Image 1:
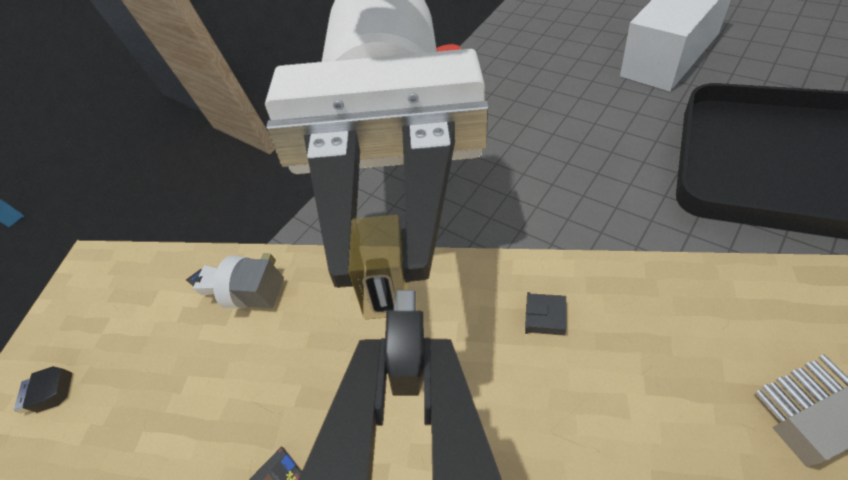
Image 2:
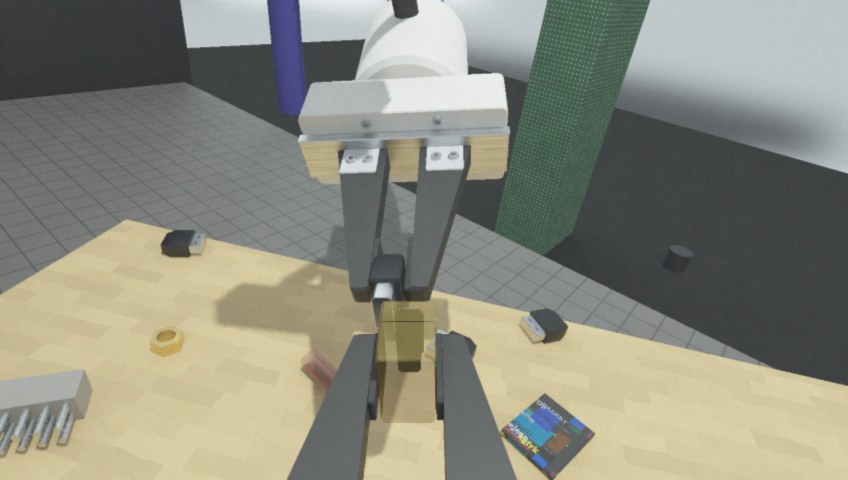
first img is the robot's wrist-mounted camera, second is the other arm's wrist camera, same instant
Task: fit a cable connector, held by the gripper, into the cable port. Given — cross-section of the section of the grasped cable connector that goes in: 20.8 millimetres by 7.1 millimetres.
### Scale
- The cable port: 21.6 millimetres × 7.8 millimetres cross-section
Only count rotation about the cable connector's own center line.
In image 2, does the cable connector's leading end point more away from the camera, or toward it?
toward
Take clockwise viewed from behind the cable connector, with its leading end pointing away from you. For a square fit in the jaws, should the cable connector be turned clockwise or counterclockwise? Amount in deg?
0.0°
